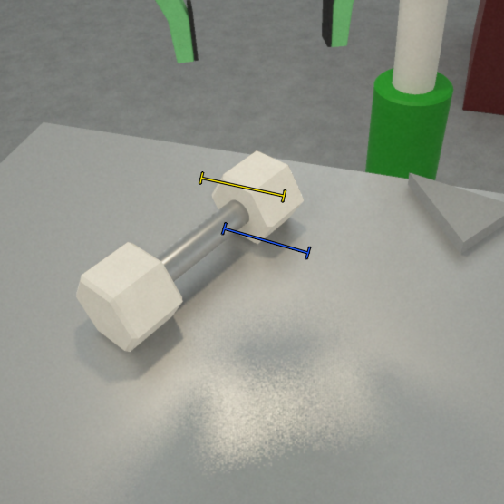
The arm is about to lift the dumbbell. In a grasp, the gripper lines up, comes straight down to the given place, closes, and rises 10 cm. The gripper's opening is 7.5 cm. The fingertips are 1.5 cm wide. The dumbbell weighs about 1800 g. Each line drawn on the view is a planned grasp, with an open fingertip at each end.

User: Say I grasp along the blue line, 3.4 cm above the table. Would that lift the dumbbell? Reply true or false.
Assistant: false
